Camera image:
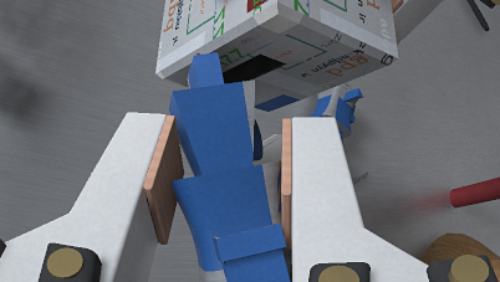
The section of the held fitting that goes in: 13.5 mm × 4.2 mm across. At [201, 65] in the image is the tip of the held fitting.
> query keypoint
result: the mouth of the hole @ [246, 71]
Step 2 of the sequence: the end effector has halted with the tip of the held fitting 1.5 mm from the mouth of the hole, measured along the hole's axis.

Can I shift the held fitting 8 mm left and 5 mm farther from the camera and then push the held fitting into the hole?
No. That move goes the wrong way. Swing the held fitting's rear end 14 degrees left and 8 degrees closer to the camera, pivoting on its leading end. Turn it 28 degrees clockwise, as seen from its rear end. Shift the held fitting 8 mm right and 5 mm farther from the camera. Then slide it straight in.
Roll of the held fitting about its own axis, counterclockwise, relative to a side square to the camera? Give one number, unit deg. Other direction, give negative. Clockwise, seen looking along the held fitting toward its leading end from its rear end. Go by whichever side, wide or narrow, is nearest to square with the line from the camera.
-9
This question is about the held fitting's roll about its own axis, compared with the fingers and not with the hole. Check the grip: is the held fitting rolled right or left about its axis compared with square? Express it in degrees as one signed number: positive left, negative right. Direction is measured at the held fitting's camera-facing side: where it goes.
-16
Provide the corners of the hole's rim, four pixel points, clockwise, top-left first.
[212, 78], [260, 54], [284, 64], [235, 86]
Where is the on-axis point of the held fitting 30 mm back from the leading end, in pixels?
[236, 231]
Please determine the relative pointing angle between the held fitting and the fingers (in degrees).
46 degrees
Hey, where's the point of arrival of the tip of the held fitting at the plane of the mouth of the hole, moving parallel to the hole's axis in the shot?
[201, 57]
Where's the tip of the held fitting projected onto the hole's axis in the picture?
[246, 79]
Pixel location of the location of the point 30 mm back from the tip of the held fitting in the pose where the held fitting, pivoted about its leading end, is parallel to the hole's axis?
[191, 234]
